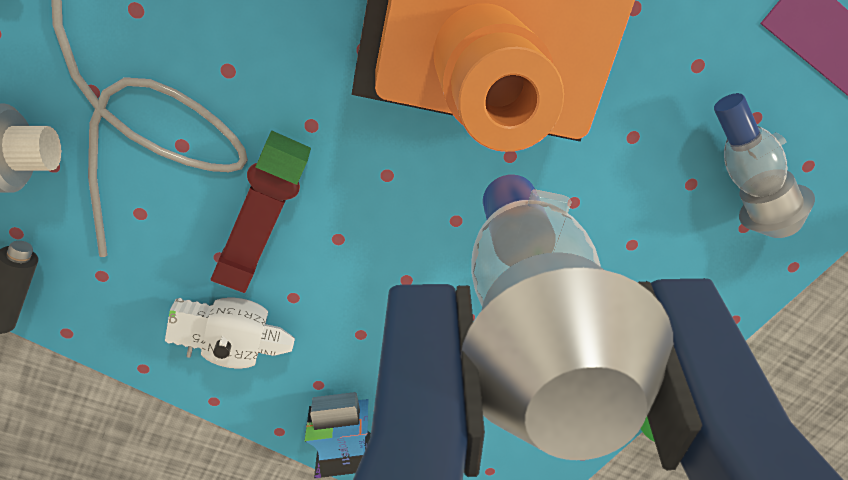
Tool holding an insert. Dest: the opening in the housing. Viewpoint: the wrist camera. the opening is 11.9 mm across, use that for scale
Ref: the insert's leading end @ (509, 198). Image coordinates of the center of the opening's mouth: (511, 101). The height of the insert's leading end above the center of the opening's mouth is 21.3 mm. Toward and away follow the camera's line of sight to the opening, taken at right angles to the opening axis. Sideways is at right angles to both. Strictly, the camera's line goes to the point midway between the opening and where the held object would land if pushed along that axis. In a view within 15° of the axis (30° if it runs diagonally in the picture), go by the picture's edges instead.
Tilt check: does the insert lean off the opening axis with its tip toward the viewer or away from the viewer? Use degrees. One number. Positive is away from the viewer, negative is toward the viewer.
1
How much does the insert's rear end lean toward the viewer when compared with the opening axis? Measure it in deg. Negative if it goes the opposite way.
1
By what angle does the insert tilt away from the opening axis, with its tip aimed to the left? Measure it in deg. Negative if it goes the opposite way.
-1
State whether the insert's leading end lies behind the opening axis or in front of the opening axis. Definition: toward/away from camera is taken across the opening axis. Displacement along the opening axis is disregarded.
Behind
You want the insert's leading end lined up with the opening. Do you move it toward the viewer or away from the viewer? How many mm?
10.9 mm toward
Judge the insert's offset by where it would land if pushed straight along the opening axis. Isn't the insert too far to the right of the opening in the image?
No
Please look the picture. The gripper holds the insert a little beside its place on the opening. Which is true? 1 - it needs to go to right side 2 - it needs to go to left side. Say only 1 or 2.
1
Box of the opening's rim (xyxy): [486, 75, 537, 126]
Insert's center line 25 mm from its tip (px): (530, 257)
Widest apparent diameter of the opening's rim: 54 px
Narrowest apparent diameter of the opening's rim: 49 px
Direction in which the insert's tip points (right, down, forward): [-0.05, -0.46, 0.89]
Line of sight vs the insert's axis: 26°
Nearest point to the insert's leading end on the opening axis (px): (531, 132)
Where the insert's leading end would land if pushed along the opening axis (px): (493, 161)
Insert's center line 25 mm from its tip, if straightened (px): (534, 258)
